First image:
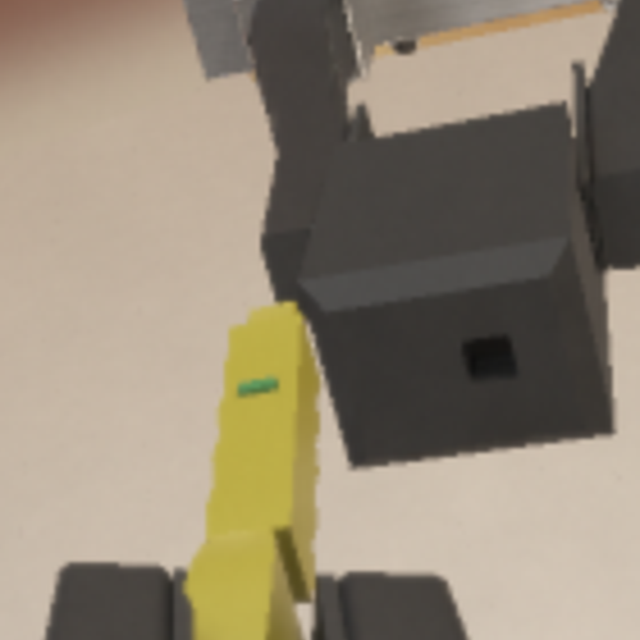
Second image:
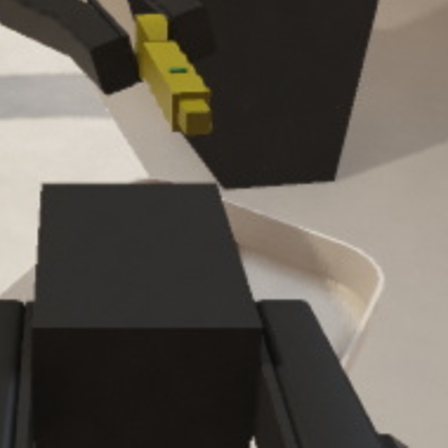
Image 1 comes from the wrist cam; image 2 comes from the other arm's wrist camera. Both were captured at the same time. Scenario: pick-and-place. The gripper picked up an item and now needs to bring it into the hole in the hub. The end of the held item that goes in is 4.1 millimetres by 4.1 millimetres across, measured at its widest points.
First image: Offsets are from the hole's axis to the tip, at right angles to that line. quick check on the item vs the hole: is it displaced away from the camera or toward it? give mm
toward the camera, 6.2 mm

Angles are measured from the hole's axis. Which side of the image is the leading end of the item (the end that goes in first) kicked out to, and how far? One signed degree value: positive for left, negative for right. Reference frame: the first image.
5.9°

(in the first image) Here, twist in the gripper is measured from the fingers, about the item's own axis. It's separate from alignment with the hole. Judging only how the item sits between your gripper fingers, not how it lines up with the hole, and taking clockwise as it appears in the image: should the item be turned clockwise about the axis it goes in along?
Yes

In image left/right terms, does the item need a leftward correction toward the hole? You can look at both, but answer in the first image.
No

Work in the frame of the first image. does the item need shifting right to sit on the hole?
yes

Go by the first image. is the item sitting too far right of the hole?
no
